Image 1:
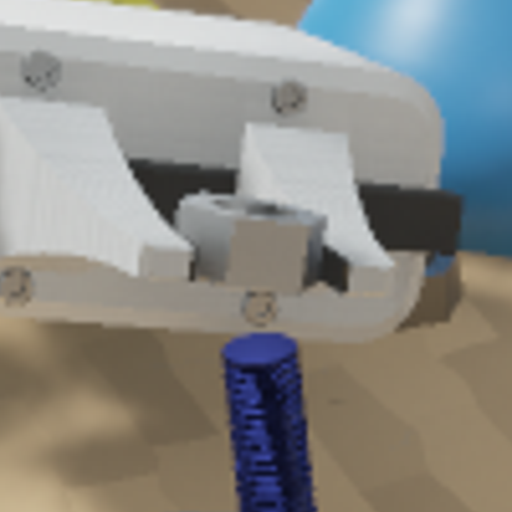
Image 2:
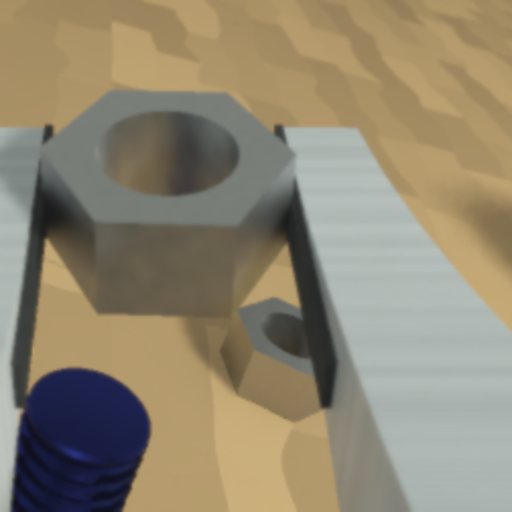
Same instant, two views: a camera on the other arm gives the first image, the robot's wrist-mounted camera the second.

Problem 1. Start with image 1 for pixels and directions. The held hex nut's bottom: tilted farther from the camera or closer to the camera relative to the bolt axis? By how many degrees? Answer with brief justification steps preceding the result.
If it were straight, the held hex nut would be seen about 66° from end-on
It's seen about 80° from end-on
Its tail end leans 80 - 66 = 14° farther from the camera, so its bottom points closer to the camera
Answer: 14 degrees closer

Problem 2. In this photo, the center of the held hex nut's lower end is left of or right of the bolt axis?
left

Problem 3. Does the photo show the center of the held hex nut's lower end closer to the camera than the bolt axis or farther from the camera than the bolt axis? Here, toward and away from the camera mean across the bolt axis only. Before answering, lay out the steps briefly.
Image 1: bottom at [244, 278], bolt at [259, 347]
Image 2: bottom at [165, 241], bolt at [91, 410]
Let g be the gap along the axis, d the offset away from image 1's camera, and s the offset to the right in image 1
s ≈ -0.8 mm
In image 1 it looks 8.5 mm out along the axis: 0.91 g + 0.42 d = 8.5
In image 2 it looks 13.1 mm out along the axis: 0.77 g - 0.64 d + 0.02 s = 13.1
Solving: g = 12.1 mm, d = -6.0 mm
Answer: closer

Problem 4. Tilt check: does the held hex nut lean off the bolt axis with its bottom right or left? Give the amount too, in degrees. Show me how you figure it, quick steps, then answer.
Bottom at [244, 278]
10 mm back along its center line: [256, 196]
If it were straight, that would be at [236, 200]
The difference has a component of 20.5 px right
At about 8.47 px/mm, that's 20.5 / 8.47 = 2.4 mm
Its tail end leans asin(2.4 / 10) = 14° that way, so its bottom points left
Answer: 14 degrees left

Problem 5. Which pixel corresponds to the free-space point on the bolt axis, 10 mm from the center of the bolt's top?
[251, 273]

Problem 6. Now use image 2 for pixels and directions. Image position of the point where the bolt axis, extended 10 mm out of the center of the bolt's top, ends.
[129, 301]

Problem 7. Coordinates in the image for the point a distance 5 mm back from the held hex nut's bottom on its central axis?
[166, 189]

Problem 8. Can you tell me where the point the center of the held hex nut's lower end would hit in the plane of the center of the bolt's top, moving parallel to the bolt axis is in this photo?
[120, 367]

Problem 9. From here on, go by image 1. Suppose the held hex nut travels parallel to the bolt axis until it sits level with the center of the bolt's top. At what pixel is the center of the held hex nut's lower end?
[255, 369]

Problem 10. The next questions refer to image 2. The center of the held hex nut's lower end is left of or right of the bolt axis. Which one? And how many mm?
1.0 mm right

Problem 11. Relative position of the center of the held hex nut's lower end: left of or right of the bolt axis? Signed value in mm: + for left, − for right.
-1.0
